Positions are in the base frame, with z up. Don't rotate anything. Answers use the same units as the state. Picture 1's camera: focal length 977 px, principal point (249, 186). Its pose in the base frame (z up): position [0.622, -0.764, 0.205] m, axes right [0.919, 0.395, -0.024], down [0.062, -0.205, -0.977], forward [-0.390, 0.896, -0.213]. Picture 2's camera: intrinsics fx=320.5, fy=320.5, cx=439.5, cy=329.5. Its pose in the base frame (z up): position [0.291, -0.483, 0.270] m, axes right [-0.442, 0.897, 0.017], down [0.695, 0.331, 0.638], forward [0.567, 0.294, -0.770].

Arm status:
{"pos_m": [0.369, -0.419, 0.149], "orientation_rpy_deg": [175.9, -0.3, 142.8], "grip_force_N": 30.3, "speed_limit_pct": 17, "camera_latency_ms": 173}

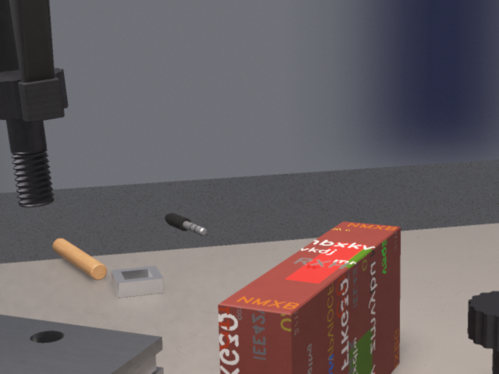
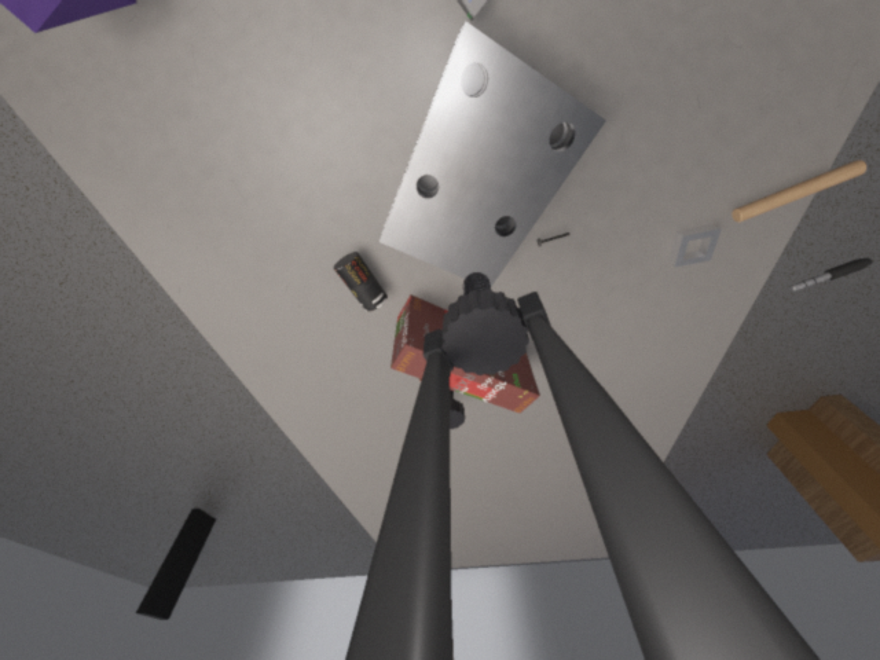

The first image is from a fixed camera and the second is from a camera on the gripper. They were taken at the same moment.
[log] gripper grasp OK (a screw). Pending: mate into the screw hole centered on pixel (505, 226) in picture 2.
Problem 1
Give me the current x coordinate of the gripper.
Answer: 0.369

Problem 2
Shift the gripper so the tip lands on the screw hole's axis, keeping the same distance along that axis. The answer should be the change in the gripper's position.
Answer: [-0.017, 0.024, 0.000]

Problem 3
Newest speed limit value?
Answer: 17%
